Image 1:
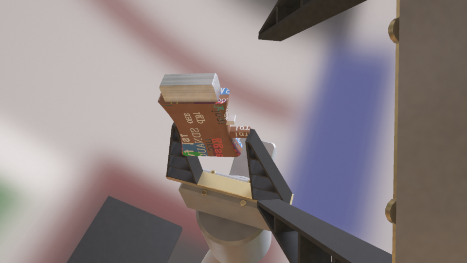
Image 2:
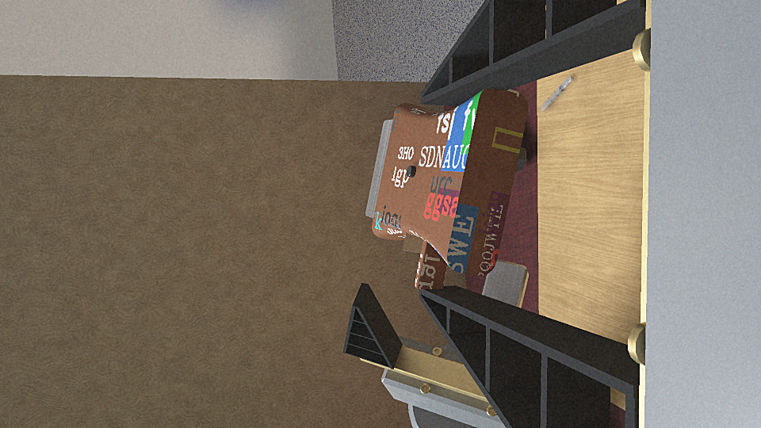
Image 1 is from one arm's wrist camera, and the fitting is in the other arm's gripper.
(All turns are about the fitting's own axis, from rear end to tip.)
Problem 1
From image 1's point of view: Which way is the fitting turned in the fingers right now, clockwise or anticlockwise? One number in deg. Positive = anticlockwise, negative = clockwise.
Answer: 10.0
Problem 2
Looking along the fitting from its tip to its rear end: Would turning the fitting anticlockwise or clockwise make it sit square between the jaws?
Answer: clockwise
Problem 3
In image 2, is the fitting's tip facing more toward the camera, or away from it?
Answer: away
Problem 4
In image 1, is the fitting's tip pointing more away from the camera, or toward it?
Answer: toward
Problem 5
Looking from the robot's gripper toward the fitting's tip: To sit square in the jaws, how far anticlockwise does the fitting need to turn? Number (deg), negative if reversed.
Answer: 10.0
